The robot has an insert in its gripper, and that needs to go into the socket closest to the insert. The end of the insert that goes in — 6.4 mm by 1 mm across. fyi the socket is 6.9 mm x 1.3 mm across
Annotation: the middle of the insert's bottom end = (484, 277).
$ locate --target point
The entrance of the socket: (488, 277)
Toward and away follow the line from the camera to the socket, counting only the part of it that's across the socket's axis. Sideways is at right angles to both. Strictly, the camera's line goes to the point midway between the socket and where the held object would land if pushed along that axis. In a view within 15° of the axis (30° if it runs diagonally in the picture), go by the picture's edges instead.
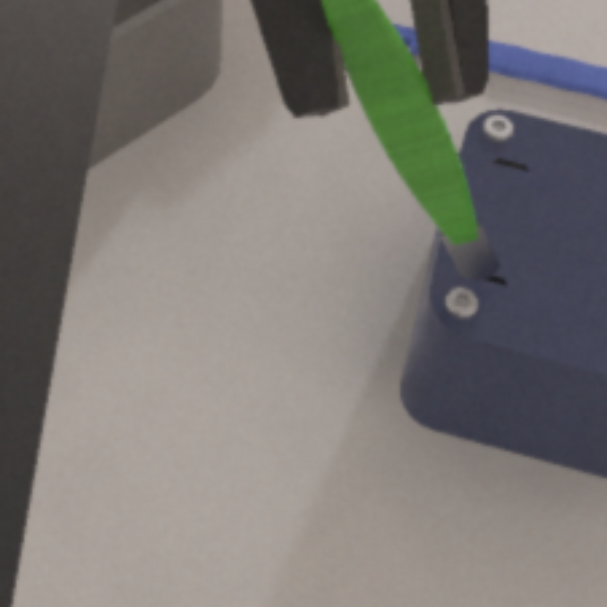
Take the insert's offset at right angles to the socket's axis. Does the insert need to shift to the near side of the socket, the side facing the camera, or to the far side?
far

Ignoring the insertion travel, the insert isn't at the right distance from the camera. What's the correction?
Move it farther from the camera.

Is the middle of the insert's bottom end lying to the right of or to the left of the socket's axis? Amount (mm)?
1 mm left

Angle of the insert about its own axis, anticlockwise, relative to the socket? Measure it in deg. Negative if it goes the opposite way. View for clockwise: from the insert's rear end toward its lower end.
20

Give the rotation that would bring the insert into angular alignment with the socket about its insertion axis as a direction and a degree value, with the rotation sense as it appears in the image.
clockwise 20 deg

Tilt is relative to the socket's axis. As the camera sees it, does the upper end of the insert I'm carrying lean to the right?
No

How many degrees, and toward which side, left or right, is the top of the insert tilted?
21 degrees, left

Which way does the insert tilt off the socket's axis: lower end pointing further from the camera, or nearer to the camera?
Further

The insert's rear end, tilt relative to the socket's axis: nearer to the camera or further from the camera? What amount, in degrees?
11 degrees nearer

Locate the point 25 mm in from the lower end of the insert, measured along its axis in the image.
(446, 201)

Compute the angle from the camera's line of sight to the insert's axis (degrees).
29

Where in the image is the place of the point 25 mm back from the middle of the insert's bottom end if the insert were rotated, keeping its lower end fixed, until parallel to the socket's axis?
(517, 191)

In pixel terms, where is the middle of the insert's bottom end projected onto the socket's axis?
(490, 272)

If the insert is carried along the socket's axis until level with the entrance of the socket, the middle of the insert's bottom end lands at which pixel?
(482, 282)
